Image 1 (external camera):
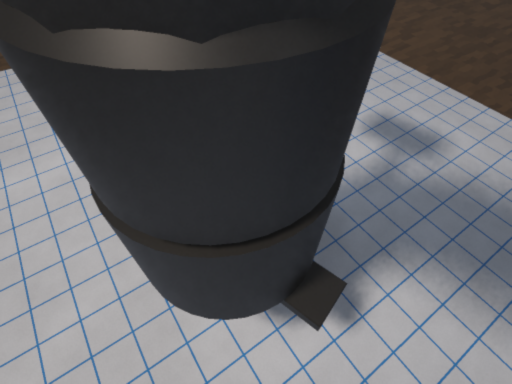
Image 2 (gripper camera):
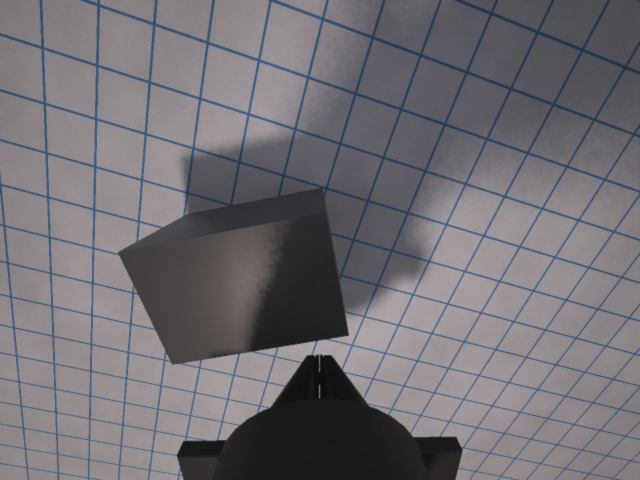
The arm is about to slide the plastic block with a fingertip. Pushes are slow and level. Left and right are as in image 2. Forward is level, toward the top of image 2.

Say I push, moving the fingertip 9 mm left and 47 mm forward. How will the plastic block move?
It slides, and turns counterclockwise by about 15° (seen from above).
